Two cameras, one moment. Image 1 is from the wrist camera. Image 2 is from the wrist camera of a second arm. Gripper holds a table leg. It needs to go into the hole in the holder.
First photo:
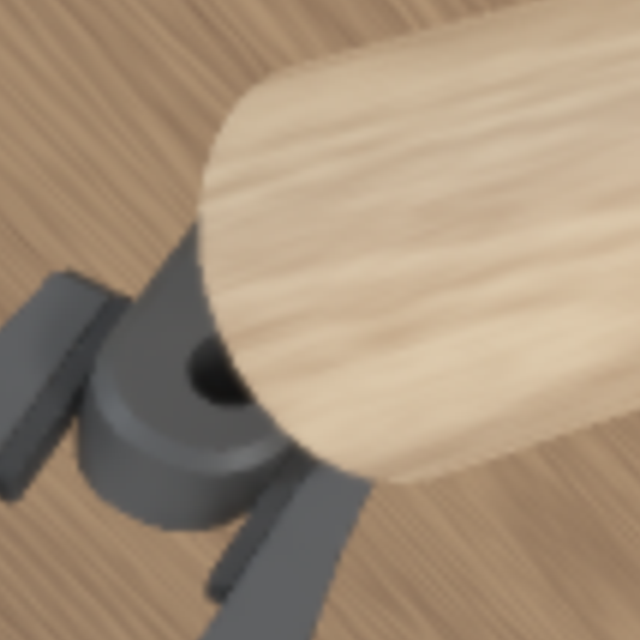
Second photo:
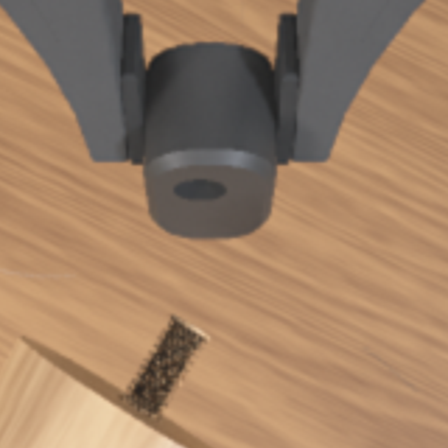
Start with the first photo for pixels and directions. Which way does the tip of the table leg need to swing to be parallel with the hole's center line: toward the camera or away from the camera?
away
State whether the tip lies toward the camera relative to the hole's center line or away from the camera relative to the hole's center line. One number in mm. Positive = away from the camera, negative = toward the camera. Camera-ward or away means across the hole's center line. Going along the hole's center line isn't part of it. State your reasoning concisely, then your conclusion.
The first photo: tip at [267, 303], hole at [231, 369]
The second photo: tip at [191, 325], hole at [200, 190]
Let g be the gap along the axis, d the offset away from the first photo's camera, and s the offset to the right in the first photo
s ≈ 0.6 mm
In the first photo it looks 5.6 mm out along the axis: 0.41 g + 0.91 d = 5.6
In the second photo it looks 16.0 mm out along the axis: 0.92 g + 0.39 d + 0.08 s = 16.0
Solving: g = 18.2 mm, d = -2.0 mm
Final answer: -2.0
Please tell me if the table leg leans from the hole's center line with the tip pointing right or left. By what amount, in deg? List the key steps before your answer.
Tip at [267, 303]
30 mm back along its center line: [571, 210]
If it were straight, that would be at [344, 119]
The difference has a component of 248.1 px right
At about 15.04 px/mm, that's 248.1 / 15.04 = 16.5 mm
Its rear end leans asin(16.5 / 30) = 33° that way, so its tip points left
Final answer: left, 33 degrees
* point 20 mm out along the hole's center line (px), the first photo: [273, 268]
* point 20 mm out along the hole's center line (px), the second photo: [199, 343]
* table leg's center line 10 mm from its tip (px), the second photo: [146, 397]
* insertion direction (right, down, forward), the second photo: [0.00, -0.94, 0.34]
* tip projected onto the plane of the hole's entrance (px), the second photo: [192, 184]
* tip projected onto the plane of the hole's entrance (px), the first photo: [230, 393]
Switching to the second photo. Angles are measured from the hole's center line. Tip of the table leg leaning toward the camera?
Yes
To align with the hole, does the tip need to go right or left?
right
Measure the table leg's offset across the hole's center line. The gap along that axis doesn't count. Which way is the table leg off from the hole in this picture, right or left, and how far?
Left, 1.0 mm
